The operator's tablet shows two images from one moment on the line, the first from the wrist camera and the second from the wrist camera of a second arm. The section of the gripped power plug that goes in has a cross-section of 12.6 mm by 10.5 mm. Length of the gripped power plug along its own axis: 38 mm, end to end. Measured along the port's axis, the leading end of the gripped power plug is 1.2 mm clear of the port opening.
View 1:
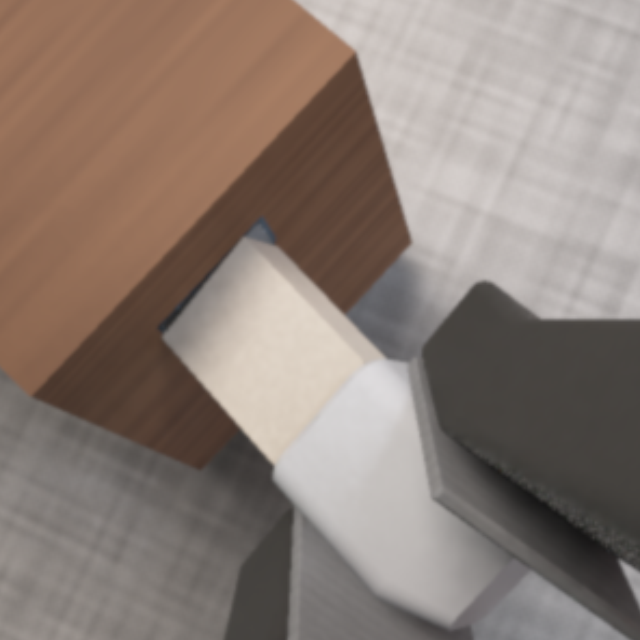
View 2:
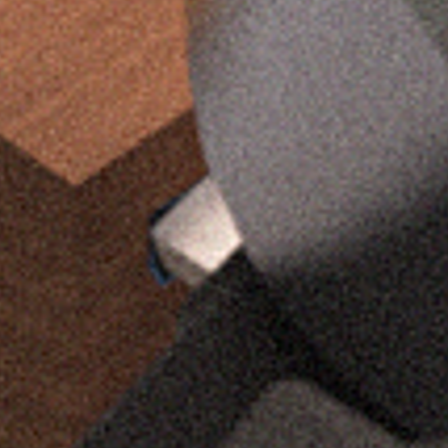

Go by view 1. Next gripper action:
Swing the gripped power plug's tail end 4° toward the top of the picture and 9° further from the camera, pivoting on its tip. Roll it 17° clockwise, as seen from its tail end. Shift the gripped power plug 0.9 mm further from the camera. Then push it straight in.
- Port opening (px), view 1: [223, 287]
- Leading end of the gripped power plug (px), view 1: [230, 292]
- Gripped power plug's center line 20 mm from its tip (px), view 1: [364, 437]
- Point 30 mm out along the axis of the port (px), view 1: [452, 496]
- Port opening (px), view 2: [194, 223]
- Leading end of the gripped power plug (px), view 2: [203, 222]
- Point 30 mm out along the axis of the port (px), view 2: [406, 365]
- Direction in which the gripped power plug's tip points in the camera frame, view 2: [-0.59, -0.48, 0.64]
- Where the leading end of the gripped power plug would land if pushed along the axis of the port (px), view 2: [195, 217]
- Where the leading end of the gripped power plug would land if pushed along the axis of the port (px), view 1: [221, 284]
